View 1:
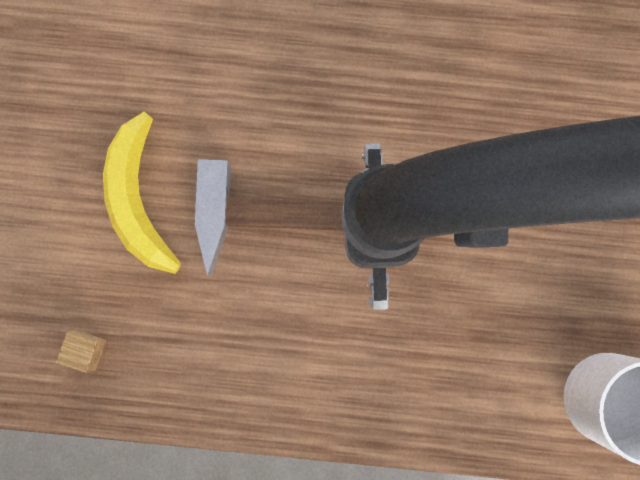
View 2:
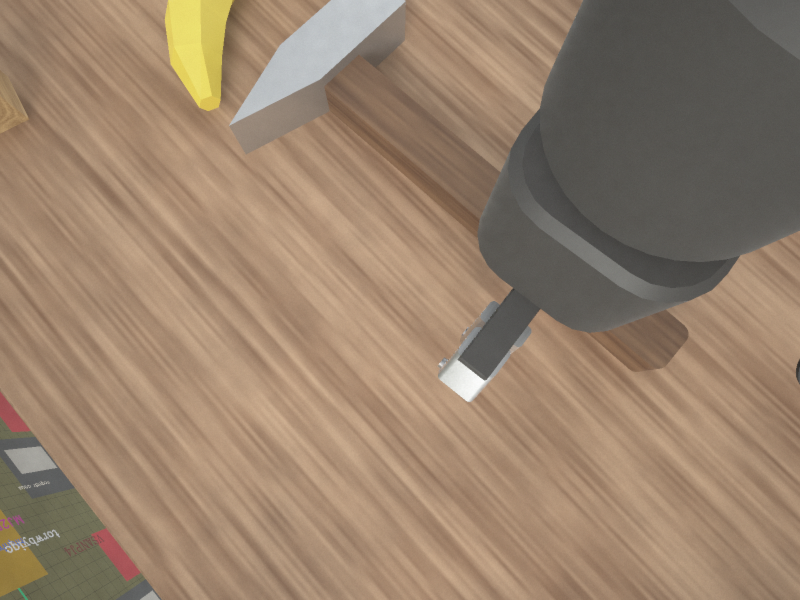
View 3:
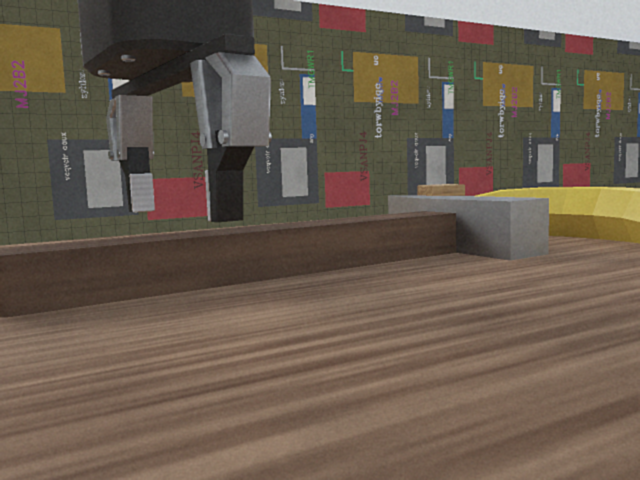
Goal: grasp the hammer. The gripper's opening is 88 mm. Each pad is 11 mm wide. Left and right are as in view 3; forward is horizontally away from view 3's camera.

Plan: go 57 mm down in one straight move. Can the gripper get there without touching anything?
No
